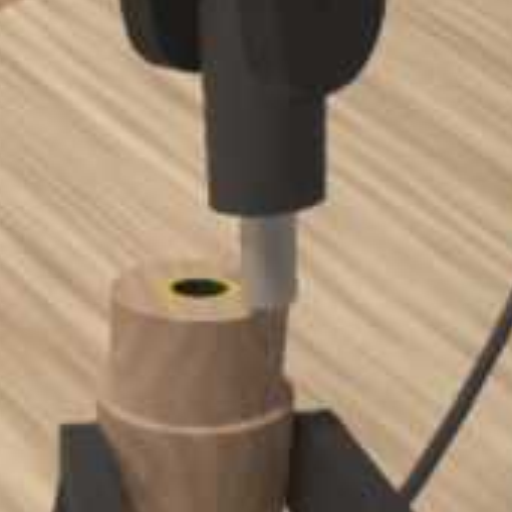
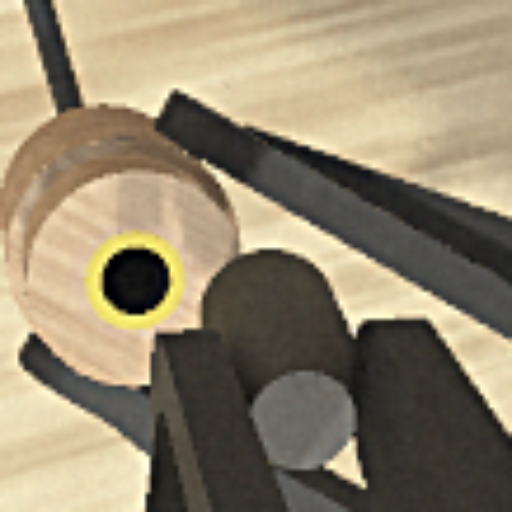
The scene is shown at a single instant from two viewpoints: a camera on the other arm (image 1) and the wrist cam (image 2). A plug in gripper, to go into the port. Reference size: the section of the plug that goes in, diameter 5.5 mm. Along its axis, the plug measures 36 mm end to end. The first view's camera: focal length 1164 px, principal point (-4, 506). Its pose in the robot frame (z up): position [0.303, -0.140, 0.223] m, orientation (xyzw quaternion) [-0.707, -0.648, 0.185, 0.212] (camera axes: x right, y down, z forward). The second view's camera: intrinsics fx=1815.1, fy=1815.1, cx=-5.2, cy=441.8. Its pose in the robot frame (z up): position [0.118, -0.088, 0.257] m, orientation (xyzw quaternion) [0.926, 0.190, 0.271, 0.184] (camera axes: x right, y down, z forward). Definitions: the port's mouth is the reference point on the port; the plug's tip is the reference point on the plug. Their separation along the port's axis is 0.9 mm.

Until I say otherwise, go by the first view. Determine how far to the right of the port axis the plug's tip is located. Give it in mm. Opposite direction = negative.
7
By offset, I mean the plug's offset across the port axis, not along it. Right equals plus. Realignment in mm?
-7 mm
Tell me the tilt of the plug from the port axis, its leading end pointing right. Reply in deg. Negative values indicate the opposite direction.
5.7
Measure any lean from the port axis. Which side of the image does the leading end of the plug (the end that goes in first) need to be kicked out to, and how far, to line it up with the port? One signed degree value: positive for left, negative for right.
5.7°
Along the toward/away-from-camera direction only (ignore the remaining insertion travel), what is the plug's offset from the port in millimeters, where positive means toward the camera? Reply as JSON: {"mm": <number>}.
{"mm": 7}
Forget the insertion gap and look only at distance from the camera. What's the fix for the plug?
Move it away from the camera.
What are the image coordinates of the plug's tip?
(270, 306)
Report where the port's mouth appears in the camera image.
(199, 288)
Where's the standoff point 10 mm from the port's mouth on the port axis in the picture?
(203, 196)
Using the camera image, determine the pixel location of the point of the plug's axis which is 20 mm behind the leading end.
(264, 104)
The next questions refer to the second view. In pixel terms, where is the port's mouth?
(135, 280)
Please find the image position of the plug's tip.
(255, 277)
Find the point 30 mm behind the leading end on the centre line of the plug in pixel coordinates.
(292, 391)
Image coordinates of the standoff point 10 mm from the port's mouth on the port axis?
(147, 305)
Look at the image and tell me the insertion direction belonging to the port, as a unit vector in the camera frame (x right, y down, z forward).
[-0.02, -0.29, 0.96]
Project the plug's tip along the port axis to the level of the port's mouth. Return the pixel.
(253, 275)
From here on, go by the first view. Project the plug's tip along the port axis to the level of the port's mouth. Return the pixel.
(269, 315)
